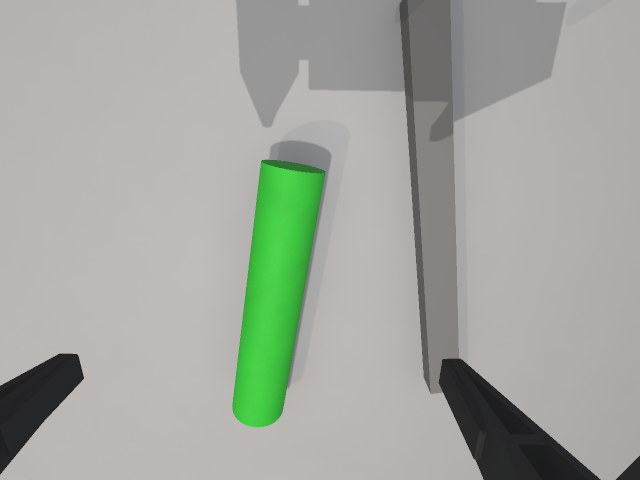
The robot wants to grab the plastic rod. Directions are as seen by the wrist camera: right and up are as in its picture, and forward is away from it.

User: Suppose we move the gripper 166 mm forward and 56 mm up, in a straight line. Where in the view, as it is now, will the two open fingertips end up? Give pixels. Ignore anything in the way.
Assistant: (242, 204) and (359, 206)

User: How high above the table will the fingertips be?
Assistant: -10 mm

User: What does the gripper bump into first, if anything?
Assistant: The table

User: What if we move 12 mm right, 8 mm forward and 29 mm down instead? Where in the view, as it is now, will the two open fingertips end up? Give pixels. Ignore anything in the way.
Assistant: (149, 465) and (474, 468)
